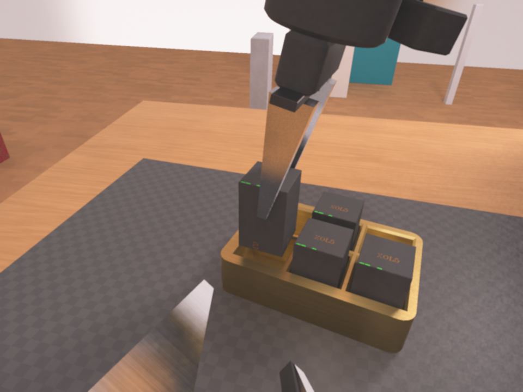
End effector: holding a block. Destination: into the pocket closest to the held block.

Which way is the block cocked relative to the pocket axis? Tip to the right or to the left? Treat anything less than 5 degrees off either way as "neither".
neither
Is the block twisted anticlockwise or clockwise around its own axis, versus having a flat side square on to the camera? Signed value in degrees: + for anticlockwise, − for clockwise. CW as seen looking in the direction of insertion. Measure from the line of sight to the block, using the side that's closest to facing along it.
-18
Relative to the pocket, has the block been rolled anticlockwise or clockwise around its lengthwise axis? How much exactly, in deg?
Anticlockwise, 3 degrees
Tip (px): (268, 238)
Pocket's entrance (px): (267, 245)
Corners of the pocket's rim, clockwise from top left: (255, 226), (297, 238), (280, 267), (235, 252)
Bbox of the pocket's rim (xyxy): [235, 226, 297, 267]
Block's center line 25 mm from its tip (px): (269, 214)
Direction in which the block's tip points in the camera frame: [-0.03, 0.85, 0.53]
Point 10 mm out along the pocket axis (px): (267, 236)
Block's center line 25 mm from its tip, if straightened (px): (269, 214)
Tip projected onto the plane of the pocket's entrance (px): (267, 245)
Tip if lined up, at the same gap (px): (267, 238)
